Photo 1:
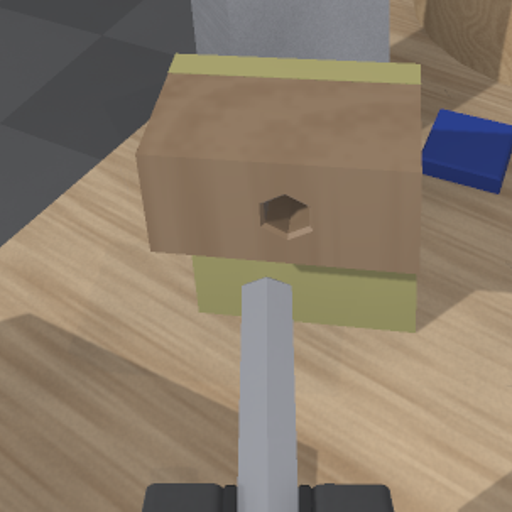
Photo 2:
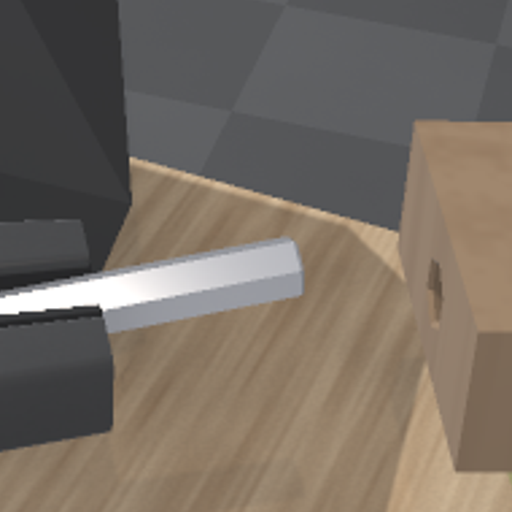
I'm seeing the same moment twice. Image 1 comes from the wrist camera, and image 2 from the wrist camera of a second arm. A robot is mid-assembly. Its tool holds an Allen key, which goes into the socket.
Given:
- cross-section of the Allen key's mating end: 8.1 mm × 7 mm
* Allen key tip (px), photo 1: (266, 291)
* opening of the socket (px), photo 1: (286, 217)
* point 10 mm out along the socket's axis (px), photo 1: (277, 266)
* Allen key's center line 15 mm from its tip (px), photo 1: (267, 399)
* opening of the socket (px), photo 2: (434, 294)
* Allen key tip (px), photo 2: (298, 264)
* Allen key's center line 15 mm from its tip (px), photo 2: (183, 287)
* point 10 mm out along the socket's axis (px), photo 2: (358, 293)
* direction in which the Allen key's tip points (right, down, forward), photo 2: [0.97, -0.17, 0.15]
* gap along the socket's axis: 18.3 mm
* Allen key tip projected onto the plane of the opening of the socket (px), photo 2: (438, 266)
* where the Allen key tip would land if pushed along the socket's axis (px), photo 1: (283, 197)
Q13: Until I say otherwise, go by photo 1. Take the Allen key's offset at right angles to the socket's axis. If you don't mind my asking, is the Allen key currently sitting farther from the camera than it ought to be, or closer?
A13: closer
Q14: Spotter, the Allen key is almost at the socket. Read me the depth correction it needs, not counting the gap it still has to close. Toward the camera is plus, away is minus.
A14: -4.2 mm
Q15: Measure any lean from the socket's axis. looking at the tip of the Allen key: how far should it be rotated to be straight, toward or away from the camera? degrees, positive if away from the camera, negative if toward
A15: +7°
